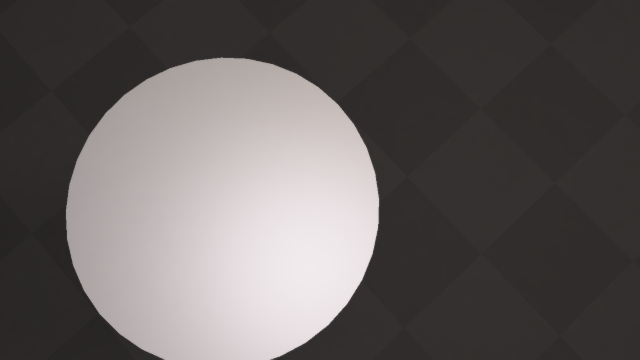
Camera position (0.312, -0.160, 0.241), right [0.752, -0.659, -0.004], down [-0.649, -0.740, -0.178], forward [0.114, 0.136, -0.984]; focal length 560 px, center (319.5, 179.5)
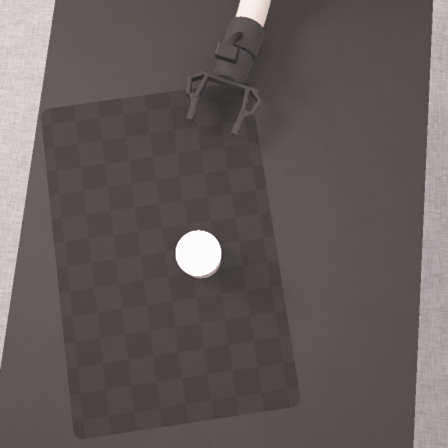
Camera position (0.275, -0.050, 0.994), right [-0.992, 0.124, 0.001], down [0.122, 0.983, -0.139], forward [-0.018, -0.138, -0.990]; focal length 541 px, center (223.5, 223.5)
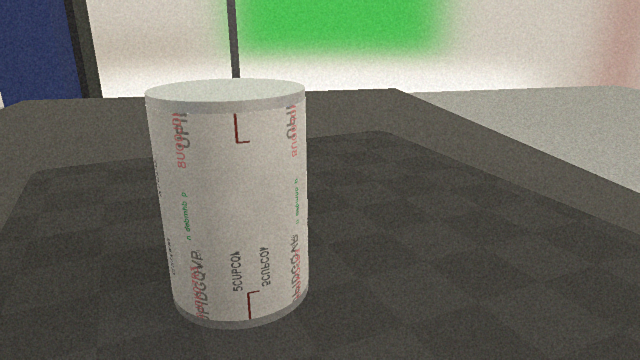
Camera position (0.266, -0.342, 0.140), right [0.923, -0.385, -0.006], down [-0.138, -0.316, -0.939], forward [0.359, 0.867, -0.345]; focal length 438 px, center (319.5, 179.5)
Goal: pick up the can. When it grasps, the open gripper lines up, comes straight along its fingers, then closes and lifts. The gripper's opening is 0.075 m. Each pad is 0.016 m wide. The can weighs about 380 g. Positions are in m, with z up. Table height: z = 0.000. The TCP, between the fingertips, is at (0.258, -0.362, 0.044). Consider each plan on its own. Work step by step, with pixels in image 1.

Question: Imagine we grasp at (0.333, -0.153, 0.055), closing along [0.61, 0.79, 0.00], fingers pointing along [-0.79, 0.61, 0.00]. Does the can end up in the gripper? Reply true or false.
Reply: Open fingertips: (346, 114) and (361, 339)
Their height above the table: 0.055 m
Way in: clear.
The fingers overlap it by 0.003 m from their tips.
They meet a corner or a slope.
That's too steep for friction to hold.
Answer: false

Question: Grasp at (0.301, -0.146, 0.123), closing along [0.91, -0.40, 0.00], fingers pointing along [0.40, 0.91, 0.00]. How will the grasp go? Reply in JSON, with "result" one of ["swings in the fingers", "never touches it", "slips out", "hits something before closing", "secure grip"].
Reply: Open fingertips: (60, 320) and (405, 212)
Their height above the table: 0.123 m
Way in: clear.
Between the pads: nothing. They close 0.005 m to the side of it.
Answer: {"result": "never touches it"}
